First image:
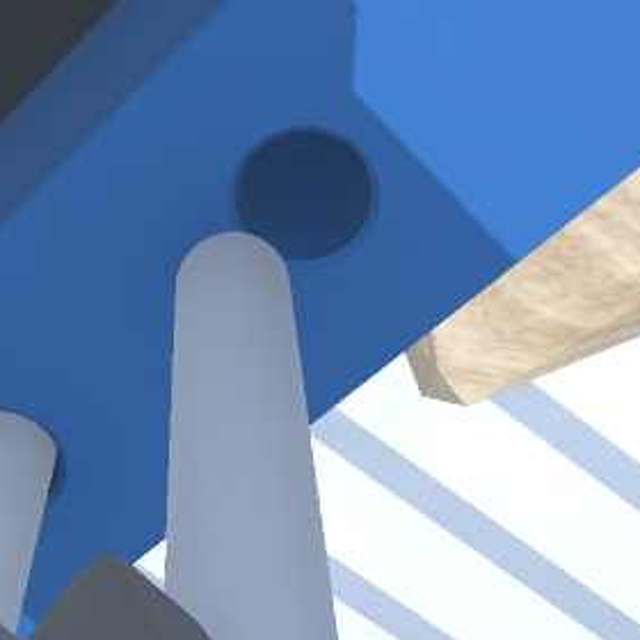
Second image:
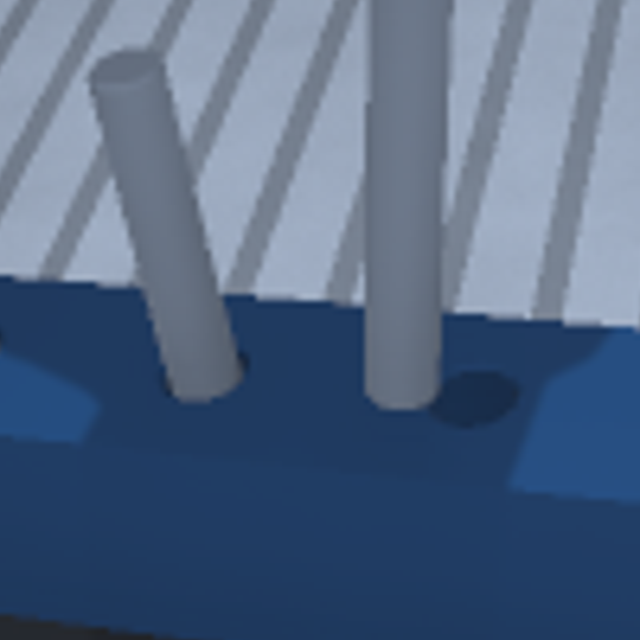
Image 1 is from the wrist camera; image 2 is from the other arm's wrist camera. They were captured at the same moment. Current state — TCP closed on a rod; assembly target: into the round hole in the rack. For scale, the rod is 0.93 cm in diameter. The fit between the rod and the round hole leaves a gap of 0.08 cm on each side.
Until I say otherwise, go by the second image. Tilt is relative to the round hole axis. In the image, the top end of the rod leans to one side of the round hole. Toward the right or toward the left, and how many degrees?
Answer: Toward the right, 10°

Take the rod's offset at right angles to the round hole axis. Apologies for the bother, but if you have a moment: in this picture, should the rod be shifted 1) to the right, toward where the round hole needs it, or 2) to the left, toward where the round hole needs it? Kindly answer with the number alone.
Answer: 1

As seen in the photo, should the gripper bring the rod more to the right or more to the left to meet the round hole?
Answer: It should bring it more to the right.

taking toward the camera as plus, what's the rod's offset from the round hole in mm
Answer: -2.6 mm

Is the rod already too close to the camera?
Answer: No
